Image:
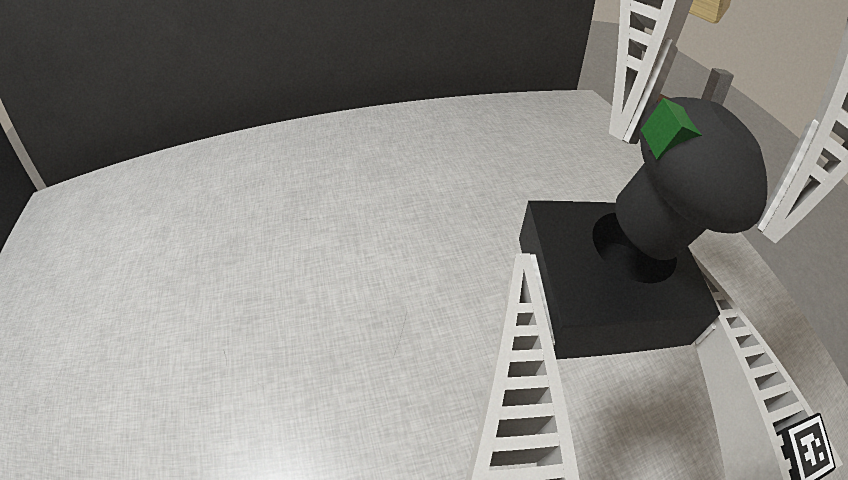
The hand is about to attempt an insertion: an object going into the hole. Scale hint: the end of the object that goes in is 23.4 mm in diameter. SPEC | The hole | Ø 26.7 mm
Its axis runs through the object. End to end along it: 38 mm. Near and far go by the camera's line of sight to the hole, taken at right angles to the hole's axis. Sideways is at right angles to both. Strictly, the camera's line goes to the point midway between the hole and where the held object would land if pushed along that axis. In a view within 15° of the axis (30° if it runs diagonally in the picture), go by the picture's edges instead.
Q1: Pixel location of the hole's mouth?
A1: (635, 245)
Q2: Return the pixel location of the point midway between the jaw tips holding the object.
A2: (694, 182)
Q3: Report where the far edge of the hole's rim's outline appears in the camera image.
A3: (648, 220)
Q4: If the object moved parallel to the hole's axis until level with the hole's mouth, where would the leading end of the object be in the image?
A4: (639, 241)
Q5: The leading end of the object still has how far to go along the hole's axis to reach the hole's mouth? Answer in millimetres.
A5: 6.3 mm
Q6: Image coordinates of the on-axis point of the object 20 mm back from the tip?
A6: (692, 177)
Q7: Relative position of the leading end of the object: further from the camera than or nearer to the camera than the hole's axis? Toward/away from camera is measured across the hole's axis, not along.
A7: Further
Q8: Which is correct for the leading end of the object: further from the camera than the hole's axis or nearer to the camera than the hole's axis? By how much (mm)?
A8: Further, 2.2 mm
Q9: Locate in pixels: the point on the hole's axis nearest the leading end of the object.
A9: (644, 229)
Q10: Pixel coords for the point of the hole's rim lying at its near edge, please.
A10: (619, 274)
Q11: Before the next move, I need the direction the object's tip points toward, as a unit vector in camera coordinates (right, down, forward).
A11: [-0.22, 0.56, 0.80]
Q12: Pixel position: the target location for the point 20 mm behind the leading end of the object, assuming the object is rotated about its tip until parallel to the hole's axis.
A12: (675, 166)
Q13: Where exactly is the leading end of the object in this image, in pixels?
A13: (647, 225)
